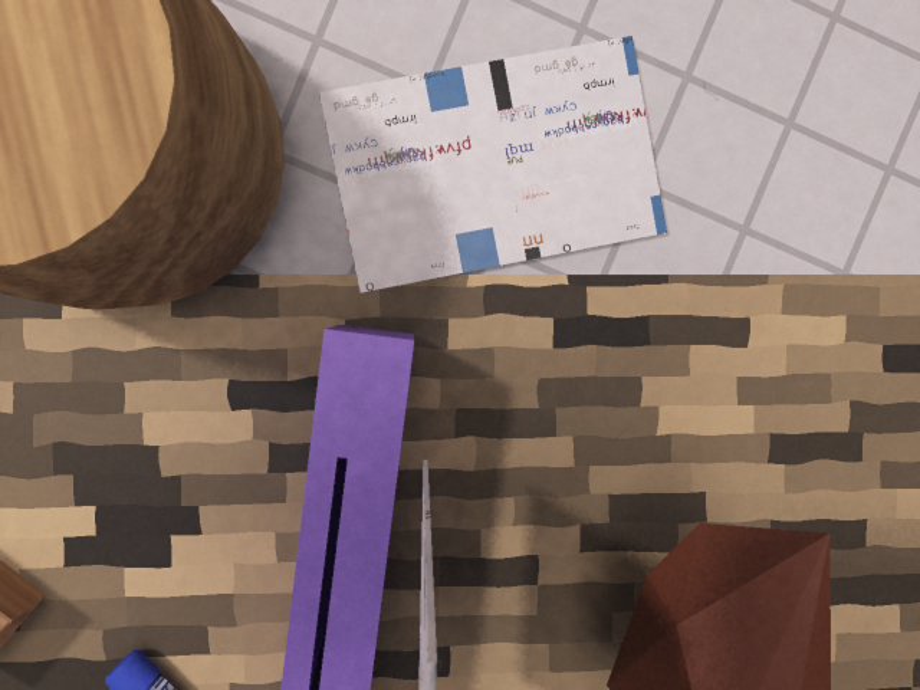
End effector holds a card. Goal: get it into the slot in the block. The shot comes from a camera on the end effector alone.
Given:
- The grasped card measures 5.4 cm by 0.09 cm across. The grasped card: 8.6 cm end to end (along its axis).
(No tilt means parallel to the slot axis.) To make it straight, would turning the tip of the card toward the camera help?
No
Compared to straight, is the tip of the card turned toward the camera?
Yes
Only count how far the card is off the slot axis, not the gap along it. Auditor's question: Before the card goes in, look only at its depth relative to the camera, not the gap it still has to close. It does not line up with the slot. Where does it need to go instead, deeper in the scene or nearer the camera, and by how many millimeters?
Deeper in the scene, 3.2 mm
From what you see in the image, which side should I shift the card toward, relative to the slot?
The left
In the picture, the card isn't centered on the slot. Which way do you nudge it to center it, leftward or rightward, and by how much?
Leftward, 21.1 mm
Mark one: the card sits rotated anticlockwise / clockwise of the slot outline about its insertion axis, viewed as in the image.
anticlockwise
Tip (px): (423, 578)
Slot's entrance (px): (327, 579)
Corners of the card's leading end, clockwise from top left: (423, 466), (427, 466), (422, 687), (418, 687)
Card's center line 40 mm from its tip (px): (424, 674)
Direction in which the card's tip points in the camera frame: [-0.06, -0.09, 0.99]
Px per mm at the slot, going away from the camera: 4.4
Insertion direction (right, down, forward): [-0.07, -0.05, 1.00]
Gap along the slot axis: 2.1 mm
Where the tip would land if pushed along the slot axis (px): (422, 575)
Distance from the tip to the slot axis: 21.4 mm
